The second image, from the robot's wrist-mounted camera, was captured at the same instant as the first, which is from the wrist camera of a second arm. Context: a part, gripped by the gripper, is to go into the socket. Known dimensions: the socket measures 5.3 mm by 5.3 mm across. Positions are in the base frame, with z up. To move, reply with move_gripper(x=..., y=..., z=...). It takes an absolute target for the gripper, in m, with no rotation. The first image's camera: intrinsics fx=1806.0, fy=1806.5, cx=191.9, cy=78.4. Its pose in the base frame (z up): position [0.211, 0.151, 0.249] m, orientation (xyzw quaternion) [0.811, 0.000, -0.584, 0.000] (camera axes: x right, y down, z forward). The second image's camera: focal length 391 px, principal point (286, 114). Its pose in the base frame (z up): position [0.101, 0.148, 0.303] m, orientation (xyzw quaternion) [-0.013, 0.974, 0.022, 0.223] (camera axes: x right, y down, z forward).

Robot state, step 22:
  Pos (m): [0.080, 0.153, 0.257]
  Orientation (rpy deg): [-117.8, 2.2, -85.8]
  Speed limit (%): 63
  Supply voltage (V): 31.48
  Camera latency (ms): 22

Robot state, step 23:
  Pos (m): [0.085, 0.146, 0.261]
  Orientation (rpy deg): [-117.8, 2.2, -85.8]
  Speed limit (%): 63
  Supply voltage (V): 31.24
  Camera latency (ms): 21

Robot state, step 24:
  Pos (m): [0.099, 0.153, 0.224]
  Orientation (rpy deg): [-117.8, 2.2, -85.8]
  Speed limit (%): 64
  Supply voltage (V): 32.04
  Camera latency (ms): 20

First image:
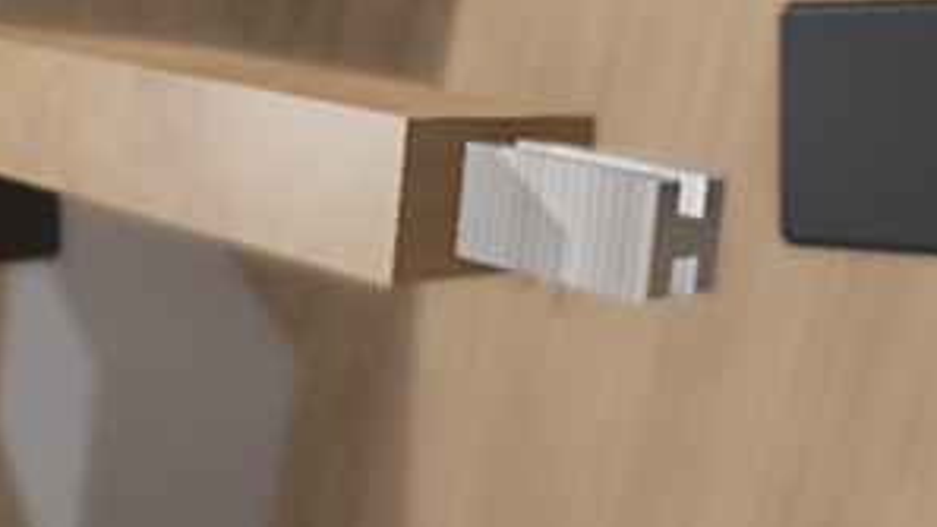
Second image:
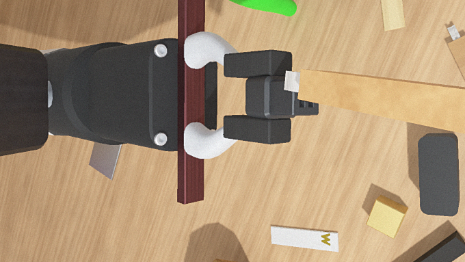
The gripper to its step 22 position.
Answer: move_gripper(x=0.080, y=0.153, z=0.257)
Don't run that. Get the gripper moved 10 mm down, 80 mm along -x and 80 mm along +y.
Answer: move_gripper(x=0.019, y=0.233, z=0.214)
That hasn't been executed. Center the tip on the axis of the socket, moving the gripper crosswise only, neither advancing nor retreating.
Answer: move_gripper(x=0.096, y=0.158, z=0.217)
